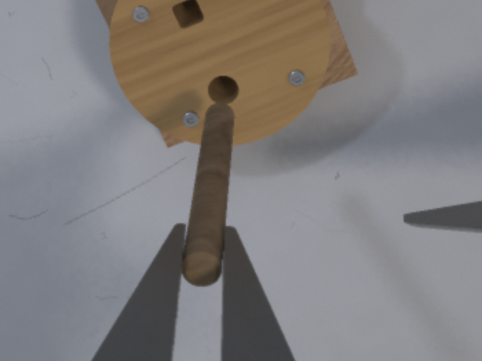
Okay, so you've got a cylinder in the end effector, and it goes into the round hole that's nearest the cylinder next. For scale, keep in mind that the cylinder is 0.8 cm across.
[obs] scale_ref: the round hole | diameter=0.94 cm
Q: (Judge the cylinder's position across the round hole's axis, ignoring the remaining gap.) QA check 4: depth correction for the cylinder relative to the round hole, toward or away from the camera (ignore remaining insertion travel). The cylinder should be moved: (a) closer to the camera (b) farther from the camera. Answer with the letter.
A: b
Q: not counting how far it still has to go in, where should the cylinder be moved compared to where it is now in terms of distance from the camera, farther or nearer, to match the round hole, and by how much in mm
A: farther, 3 mm
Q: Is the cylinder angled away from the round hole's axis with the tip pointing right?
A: Yes
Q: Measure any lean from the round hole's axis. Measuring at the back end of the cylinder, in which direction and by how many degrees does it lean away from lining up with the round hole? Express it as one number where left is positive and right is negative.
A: +2°
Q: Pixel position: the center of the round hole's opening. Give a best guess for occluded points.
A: (223, 90)
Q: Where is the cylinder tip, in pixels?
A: (220, 114)
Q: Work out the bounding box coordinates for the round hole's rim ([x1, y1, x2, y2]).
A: [207, 75, 238, 104]
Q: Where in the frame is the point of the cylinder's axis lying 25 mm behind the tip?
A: (215, 154)
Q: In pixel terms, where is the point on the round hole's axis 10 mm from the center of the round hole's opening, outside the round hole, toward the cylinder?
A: (222, 102)
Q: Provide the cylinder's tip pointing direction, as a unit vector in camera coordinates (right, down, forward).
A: [0.01, -0.33, 0.94]
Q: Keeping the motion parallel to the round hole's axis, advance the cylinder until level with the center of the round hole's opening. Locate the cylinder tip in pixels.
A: (221, 79)
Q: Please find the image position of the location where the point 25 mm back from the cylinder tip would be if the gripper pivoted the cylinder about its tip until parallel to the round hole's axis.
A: (218, 154)
